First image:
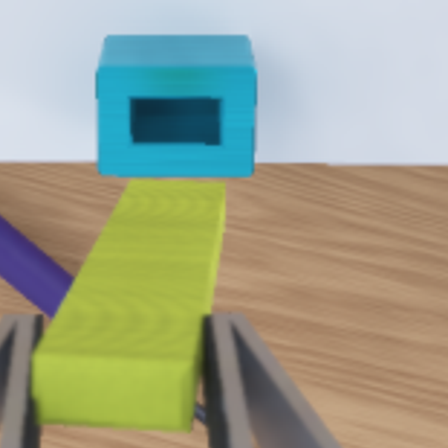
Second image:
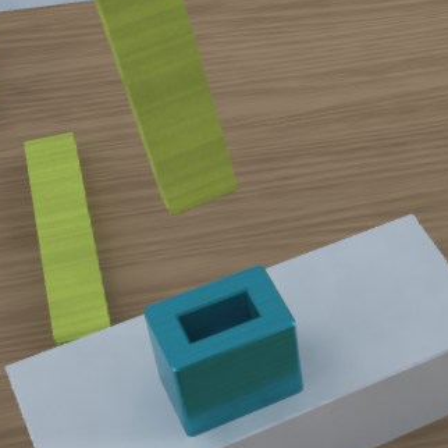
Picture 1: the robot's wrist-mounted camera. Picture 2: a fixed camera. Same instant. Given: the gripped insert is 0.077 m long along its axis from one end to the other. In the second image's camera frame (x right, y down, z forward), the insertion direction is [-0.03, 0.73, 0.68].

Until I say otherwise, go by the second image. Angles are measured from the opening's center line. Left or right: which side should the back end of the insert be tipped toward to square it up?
Right

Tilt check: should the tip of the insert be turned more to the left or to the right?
left

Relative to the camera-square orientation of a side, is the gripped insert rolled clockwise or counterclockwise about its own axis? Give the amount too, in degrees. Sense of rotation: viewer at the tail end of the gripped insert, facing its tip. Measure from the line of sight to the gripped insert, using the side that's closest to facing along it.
8° counterclockwise

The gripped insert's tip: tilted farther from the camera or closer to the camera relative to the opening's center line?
closer

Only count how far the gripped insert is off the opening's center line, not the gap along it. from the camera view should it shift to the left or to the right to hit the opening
to the left

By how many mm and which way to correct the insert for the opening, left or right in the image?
1 mm left

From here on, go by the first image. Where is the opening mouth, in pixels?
(175, 122)

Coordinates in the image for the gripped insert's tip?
(178, 200)

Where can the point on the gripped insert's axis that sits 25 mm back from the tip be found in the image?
(163, 243)

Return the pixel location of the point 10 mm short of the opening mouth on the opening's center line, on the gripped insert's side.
(175, 140)

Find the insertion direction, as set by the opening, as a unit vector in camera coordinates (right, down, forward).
[0.05, -0.35, 0.93]

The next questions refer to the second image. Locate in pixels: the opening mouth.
(219, 315)

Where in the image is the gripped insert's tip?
(201, 197)

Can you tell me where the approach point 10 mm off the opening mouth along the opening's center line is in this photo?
(213, 283)

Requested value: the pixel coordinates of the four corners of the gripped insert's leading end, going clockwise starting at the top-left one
(169, 203), (226, 180), (233, 191), (176, 215)

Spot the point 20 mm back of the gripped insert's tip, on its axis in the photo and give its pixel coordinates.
(174, 112)

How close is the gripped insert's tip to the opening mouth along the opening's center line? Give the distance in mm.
35 mm

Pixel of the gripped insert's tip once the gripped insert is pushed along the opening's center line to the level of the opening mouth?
(223, 316)

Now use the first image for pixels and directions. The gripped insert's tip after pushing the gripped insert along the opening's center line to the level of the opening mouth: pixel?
(179, 127)
